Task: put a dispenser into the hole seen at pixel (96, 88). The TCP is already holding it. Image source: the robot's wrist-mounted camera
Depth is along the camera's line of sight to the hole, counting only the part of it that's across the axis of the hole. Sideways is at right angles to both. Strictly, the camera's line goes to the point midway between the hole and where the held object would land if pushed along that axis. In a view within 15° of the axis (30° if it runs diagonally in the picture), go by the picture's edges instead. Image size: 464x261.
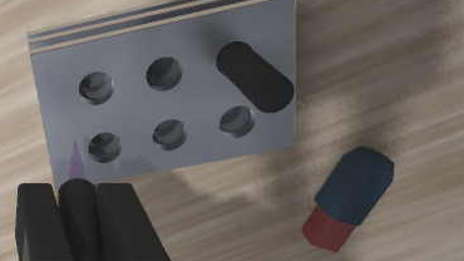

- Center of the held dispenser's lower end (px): (75, 143)
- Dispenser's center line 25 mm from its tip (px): (76, 188)
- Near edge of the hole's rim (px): (91, 72)
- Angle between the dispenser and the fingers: 12 degrees
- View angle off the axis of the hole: 20 degrees
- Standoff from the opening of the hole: 21 mm
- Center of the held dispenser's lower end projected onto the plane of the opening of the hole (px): (69, 120)
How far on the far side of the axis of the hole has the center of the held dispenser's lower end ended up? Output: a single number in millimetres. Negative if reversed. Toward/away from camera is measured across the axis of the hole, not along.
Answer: 8
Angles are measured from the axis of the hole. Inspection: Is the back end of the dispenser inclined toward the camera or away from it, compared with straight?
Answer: The back end is inclined 9° away from the camera.
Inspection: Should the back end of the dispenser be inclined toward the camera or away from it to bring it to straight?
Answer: The back end should be inclined 9° toward the camera.
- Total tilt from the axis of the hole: 12 degrees
